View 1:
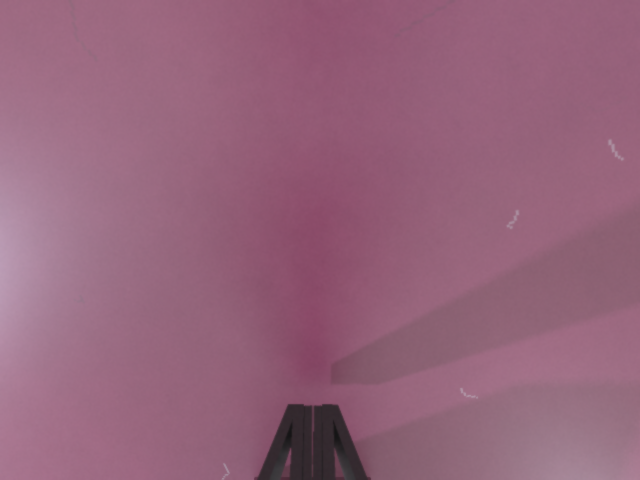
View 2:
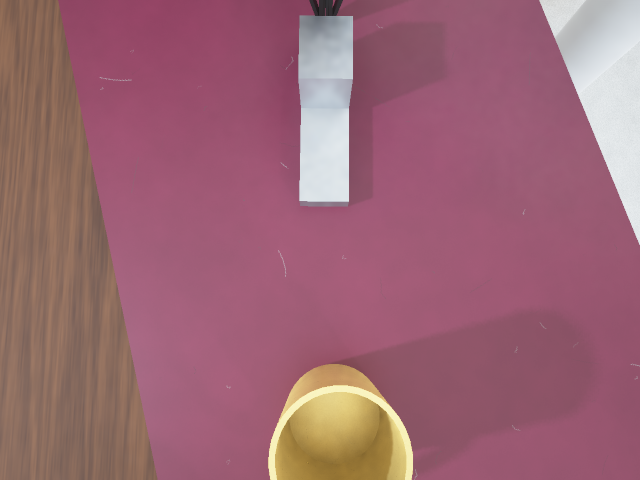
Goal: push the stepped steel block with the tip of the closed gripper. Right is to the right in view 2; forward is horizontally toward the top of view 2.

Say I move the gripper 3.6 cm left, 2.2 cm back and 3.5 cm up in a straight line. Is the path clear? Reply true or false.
true
